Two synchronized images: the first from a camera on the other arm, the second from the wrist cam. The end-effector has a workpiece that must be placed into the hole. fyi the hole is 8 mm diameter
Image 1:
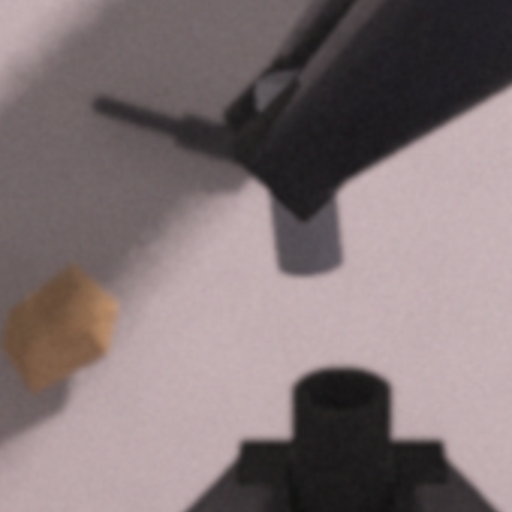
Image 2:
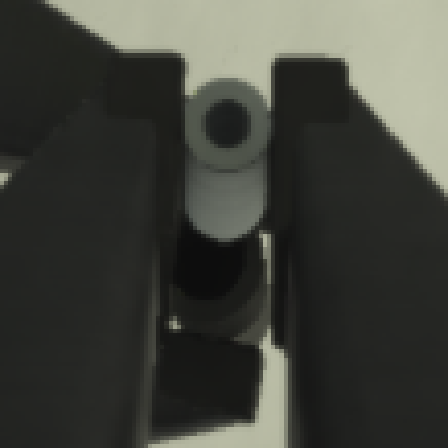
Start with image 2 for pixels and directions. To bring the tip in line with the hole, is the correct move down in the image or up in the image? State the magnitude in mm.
3.2 mm down
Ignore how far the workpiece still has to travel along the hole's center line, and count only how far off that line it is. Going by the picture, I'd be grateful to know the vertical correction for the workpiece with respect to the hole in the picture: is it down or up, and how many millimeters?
Down, 3.2 mm
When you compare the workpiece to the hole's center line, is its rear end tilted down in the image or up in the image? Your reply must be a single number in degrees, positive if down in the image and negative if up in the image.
-5.1
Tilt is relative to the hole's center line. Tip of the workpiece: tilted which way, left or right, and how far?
3.1° to the left
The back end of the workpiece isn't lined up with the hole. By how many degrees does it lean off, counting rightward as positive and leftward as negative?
+3.1°
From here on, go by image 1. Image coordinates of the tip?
[310, 263]
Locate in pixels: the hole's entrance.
[342, 391]
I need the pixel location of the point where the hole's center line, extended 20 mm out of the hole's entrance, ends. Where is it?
[342, 231]
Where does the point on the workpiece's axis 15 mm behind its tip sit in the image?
[296, 138]
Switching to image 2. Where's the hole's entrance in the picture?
[206, 256]
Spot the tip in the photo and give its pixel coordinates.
[225, 195]
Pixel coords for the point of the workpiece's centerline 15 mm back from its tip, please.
[226, 148]
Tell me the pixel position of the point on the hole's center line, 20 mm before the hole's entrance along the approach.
[193, 224]
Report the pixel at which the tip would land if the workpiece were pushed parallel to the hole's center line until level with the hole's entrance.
[231, 222]
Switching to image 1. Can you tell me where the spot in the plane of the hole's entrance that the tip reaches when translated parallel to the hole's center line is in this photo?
[311, 382]
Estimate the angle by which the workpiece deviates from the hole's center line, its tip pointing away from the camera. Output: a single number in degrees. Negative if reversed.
-2.2
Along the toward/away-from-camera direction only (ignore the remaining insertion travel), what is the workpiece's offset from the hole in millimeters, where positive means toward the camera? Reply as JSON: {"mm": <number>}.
{"mm": -2.0}
